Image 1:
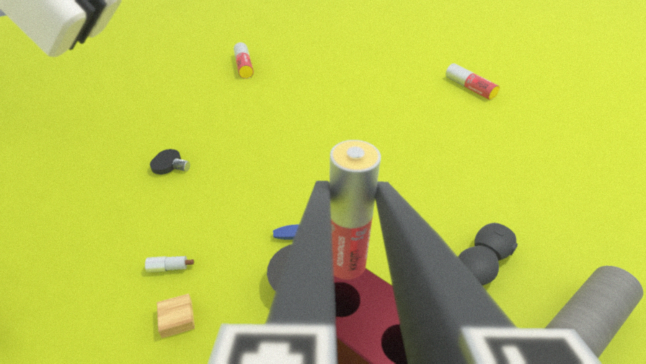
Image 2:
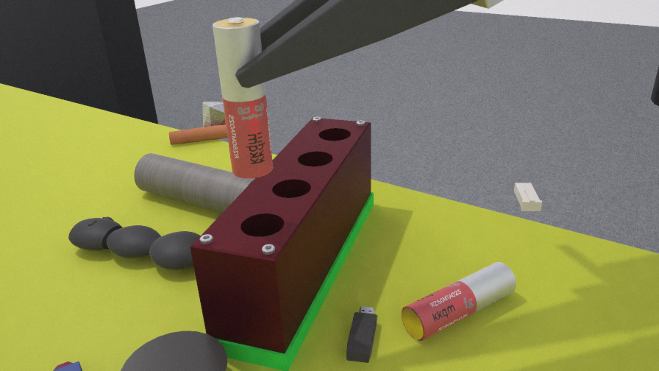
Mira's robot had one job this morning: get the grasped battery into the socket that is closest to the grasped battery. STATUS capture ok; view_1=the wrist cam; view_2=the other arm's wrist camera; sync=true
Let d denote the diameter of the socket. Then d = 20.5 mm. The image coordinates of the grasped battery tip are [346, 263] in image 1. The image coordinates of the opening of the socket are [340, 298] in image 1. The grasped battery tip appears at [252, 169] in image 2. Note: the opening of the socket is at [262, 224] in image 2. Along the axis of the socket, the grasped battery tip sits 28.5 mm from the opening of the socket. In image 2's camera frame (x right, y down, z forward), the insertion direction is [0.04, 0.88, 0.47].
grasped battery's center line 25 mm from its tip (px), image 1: [349, 227]
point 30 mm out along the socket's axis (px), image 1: [343, 263]
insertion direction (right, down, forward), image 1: [-0.01, 0.74, 0.68]
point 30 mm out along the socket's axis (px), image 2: [256, 167]
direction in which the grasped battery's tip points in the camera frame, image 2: [0.04, 0.88, 0.47]
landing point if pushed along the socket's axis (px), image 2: [258, 223]
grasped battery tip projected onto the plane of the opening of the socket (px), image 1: [343, 296]

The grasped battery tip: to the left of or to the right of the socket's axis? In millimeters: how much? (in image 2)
left, 2 mm

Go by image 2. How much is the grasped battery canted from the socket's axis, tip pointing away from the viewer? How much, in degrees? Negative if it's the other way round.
0

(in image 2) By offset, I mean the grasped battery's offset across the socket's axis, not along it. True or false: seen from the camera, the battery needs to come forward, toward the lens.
True

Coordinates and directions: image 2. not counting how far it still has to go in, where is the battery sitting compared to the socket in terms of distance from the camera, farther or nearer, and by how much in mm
farther, 1 mm
